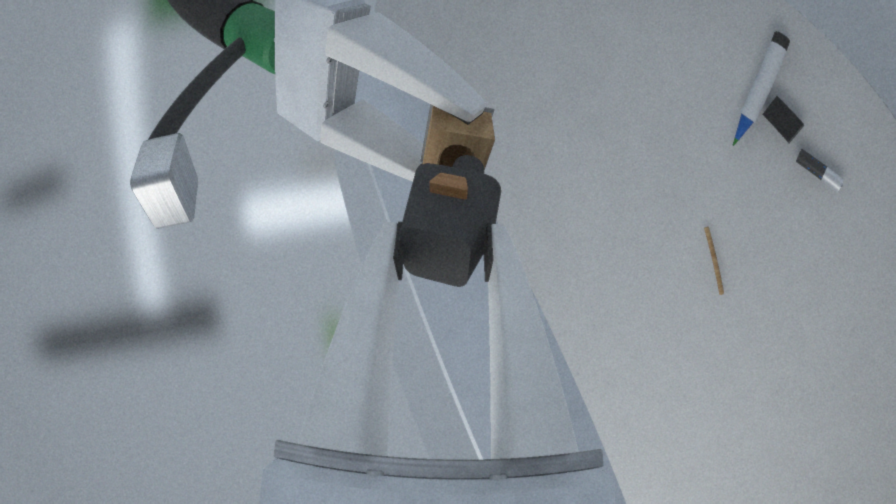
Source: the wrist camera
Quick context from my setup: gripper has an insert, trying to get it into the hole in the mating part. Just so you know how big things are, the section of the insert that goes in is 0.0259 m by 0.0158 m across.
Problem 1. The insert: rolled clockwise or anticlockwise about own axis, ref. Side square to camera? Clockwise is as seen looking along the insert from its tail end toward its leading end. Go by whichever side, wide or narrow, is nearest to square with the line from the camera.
anticlockwise
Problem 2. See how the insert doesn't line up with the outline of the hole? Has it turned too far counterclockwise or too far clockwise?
counterclockwise
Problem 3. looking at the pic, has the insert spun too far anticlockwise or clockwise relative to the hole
anticlockwise
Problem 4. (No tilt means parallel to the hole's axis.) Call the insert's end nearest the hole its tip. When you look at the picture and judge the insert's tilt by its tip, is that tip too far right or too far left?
The tip is too far right.
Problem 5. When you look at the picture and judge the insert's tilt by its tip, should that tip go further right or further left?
The tip should go further left.
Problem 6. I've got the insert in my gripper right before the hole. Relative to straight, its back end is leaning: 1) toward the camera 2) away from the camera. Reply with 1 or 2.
1
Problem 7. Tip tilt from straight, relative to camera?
4° away from the camera.
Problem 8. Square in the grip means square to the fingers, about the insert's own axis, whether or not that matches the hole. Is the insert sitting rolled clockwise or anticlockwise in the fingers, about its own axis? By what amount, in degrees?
0 degrees
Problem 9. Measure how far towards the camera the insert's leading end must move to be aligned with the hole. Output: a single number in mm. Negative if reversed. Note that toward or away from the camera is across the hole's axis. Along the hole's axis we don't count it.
2.9
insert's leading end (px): [469, 174]
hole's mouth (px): [454, 166]
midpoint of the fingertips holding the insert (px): [444, 234]
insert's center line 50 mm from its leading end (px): [439, 247]
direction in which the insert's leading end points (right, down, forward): [0.29, -0.75, 0.60]
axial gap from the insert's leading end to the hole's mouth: 3.7 mm
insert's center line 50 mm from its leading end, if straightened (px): [471, 255]
